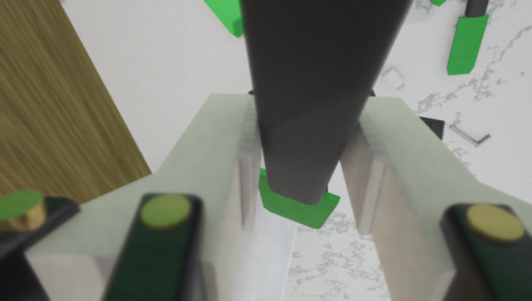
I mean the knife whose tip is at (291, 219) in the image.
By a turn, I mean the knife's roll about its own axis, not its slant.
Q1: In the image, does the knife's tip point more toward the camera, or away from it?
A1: Away
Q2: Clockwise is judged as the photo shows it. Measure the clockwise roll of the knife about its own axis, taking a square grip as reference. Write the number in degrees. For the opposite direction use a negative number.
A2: 19
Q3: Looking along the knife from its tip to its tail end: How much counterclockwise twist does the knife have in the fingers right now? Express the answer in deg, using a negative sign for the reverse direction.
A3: 19
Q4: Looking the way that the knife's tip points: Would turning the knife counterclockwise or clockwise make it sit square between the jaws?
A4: Counterclockwise
